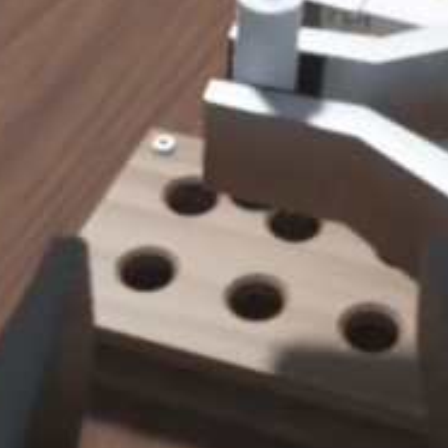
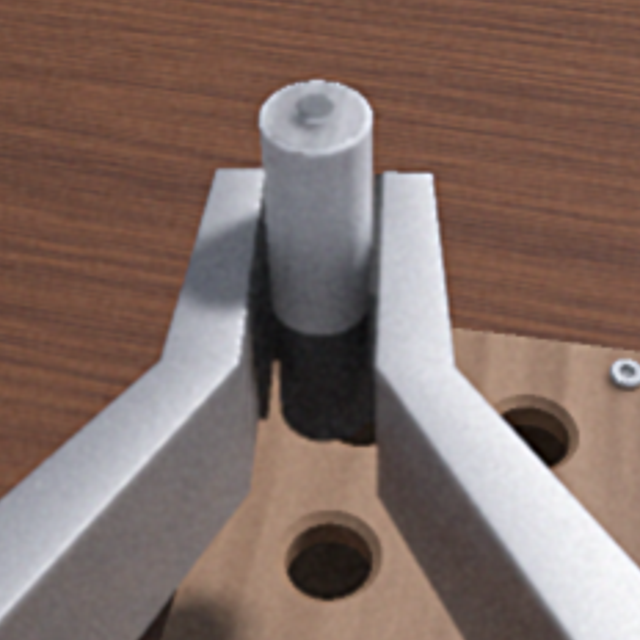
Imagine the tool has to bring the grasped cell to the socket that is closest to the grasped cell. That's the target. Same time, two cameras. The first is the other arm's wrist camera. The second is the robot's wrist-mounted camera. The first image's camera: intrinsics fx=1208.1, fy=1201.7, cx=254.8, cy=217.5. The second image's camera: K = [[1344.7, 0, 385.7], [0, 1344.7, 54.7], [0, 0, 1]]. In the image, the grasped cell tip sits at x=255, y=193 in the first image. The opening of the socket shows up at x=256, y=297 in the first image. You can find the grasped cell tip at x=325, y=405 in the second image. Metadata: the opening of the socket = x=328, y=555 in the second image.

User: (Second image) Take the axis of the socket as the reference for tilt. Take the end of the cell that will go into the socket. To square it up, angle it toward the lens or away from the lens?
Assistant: Toward the lens
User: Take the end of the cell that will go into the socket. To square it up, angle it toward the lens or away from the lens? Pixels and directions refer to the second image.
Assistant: Toward the lens
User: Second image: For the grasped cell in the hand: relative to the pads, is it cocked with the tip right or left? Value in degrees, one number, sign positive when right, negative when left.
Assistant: 0
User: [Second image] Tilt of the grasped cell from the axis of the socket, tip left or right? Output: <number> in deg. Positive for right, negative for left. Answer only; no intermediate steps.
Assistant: 1
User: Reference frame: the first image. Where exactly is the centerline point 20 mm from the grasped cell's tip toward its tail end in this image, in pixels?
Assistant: x=262, y=109
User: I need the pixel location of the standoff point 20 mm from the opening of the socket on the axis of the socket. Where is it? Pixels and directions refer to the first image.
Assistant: x=256, y=224
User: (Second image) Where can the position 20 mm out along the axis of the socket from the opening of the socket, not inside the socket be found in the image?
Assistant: x=327, y=451
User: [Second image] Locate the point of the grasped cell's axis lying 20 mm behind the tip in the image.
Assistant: x=321, y=287
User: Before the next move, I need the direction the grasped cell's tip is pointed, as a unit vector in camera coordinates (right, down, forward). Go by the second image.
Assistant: [-0.01, 0.78, 0.62]
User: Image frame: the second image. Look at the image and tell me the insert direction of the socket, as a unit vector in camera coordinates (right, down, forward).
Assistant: [-0.02, 0.82, 0.57]
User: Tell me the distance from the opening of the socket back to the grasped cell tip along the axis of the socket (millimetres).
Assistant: 28.0
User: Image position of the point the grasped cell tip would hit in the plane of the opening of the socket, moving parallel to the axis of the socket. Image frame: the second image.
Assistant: x=327, y=555
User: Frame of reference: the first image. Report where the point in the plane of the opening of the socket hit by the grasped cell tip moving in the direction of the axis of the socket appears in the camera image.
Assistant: x=256, y=298
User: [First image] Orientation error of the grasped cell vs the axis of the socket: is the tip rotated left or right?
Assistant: Left
